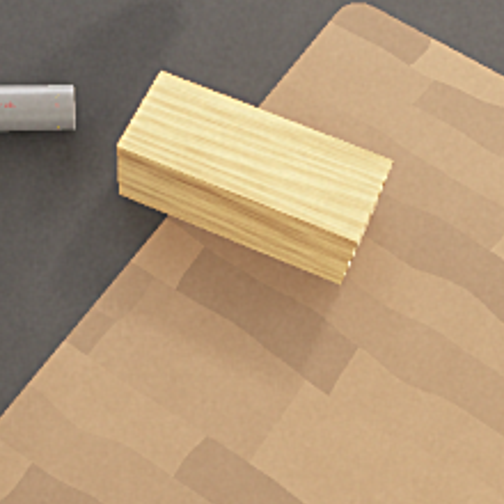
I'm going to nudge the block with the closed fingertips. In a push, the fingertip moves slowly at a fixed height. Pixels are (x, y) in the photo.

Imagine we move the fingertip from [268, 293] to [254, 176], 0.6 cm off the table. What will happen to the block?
It slides, and turns counterclockwise by about 35° (seen from above).
